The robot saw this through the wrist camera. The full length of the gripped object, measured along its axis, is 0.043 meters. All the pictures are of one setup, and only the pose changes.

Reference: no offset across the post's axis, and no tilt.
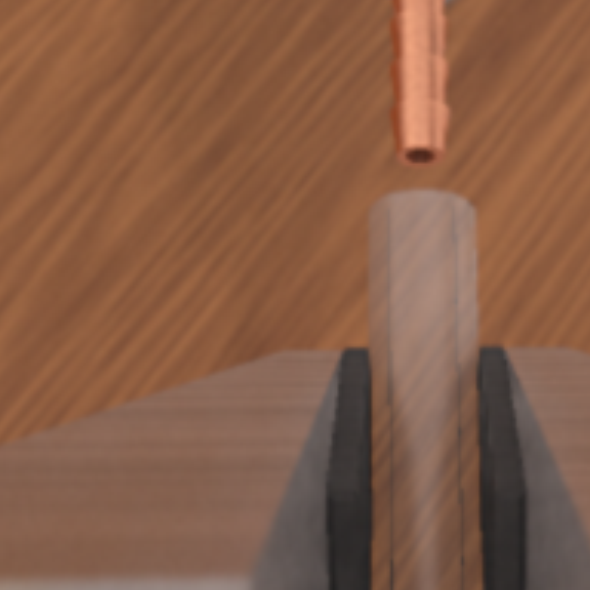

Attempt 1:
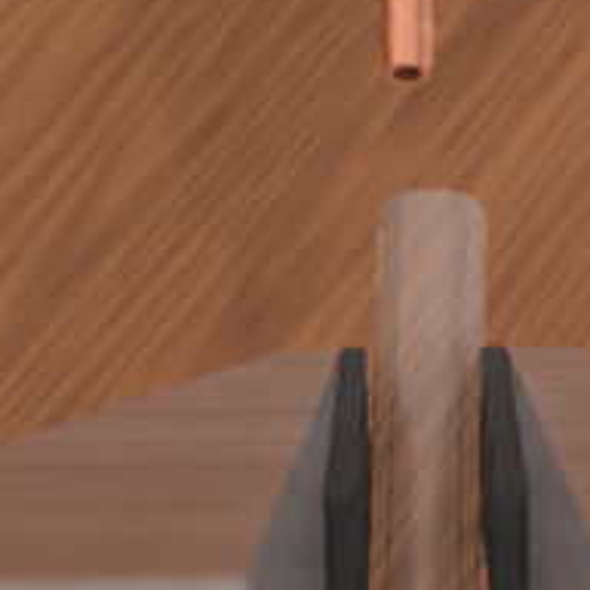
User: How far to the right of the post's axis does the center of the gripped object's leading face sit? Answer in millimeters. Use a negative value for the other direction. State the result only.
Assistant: 2

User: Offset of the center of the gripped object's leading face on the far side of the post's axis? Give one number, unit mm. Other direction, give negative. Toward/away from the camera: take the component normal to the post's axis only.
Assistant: -1

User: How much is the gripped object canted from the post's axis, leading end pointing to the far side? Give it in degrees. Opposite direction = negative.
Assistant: 0

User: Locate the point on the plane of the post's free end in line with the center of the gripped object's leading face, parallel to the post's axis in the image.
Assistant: (429, 66)

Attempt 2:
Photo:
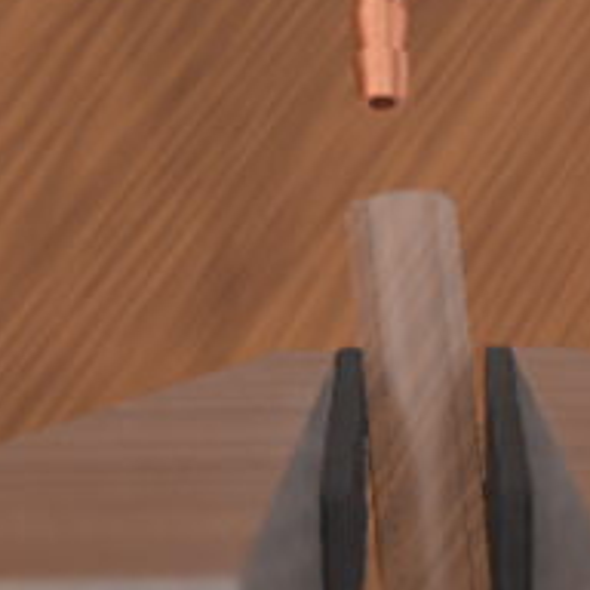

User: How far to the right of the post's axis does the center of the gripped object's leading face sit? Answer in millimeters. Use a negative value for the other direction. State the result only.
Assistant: 1

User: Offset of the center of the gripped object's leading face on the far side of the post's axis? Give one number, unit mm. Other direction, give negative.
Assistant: -4

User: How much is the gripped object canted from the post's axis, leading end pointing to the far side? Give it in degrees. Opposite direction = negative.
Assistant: -4

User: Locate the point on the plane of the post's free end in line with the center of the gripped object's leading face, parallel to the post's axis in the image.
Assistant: (393, 79)

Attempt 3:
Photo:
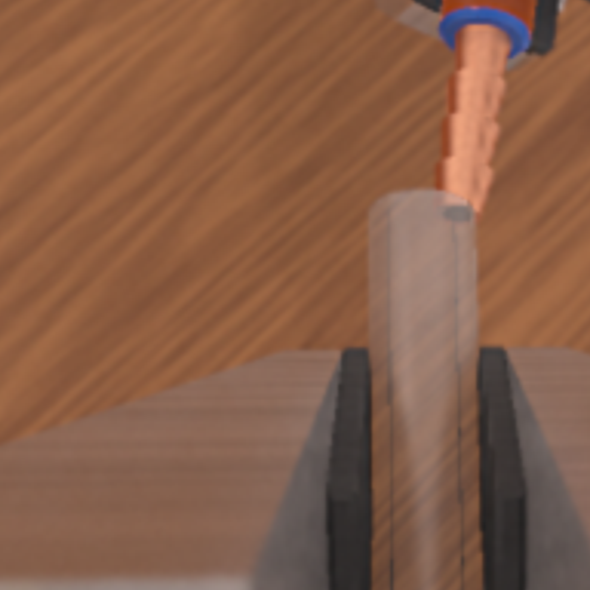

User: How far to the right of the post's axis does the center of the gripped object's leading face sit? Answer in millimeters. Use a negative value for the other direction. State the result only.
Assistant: -3

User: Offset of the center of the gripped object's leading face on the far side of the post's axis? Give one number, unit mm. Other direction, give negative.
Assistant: -1

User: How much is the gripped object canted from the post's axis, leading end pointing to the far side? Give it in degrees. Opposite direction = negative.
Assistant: -1

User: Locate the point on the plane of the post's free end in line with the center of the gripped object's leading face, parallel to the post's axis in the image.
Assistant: (422, 202)

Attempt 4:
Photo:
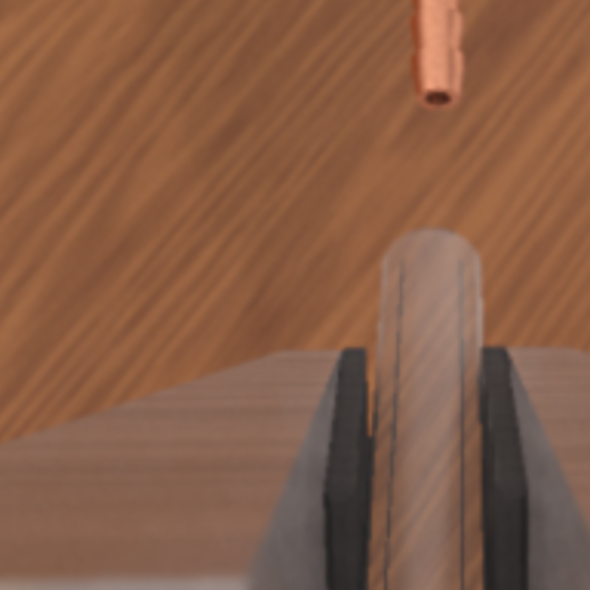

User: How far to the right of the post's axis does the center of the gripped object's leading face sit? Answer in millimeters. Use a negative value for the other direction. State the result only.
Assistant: -1

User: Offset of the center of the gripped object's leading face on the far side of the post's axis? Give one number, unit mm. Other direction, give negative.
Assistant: -1

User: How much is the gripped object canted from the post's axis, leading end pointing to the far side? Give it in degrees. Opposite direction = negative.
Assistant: 32

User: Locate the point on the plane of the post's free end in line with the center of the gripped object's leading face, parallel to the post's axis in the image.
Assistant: (428, 95)

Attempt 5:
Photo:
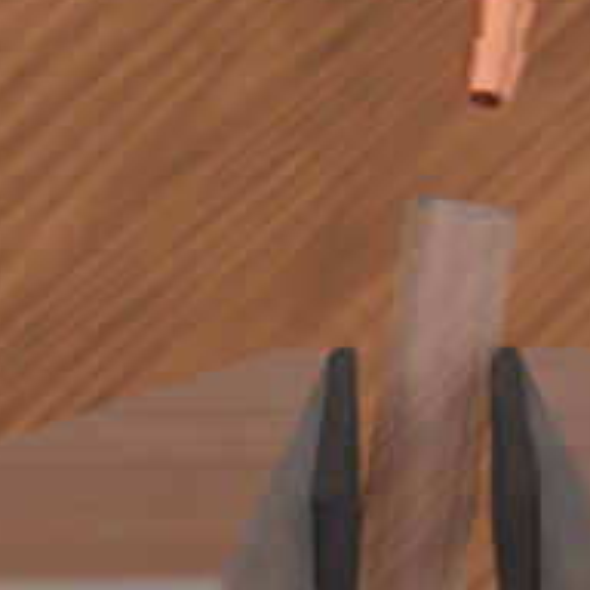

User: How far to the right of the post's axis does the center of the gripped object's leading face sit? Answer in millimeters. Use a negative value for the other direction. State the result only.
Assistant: 0

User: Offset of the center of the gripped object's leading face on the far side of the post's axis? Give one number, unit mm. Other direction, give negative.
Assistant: 3

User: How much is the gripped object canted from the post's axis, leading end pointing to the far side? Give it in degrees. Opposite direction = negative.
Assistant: -15

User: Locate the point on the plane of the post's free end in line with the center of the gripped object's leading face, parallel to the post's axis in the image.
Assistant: (479, 120)

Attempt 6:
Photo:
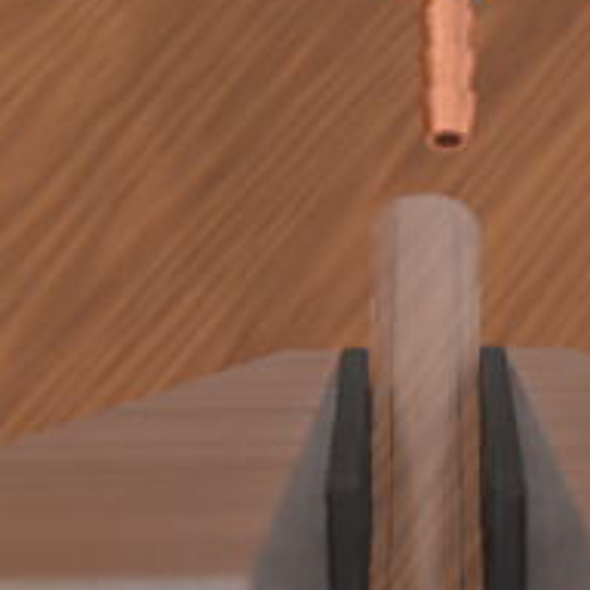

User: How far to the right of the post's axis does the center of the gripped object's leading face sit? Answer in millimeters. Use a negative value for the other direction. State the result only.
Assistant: -2

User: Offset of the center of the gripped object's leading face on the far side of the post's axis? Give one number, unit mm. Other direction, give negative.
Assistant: -2

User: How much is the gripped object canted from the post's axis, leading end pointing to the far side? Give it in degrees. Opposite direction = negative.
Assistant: 8

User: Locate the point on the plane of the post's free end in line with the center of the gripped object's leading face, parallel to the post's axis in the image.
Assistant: (425, 126)

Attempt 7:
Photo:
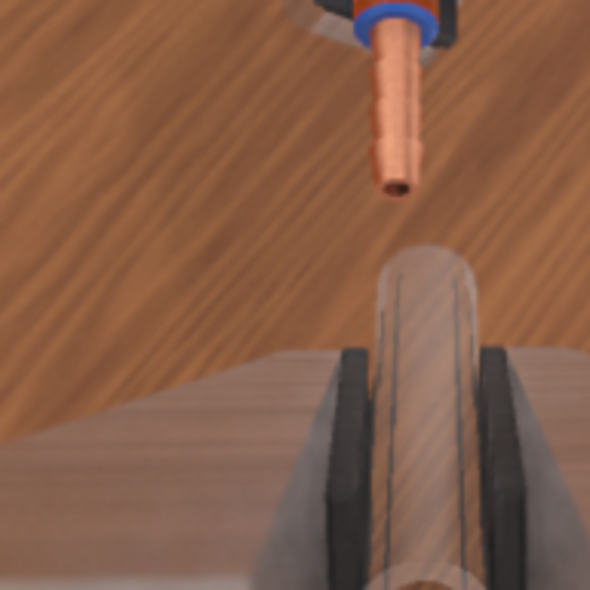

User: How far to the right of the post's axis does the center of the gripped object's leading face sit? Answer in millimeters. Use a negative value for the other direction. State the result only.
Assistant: 2

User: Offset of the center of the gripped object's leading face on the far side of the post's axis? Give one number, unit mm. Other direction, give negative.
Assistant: 2

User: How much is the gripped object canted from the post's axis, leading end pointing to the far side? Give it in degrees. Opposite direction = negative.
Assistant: 35

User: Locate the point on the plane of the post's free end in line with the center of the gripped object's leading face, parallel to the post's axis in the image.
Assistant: (425, 200)
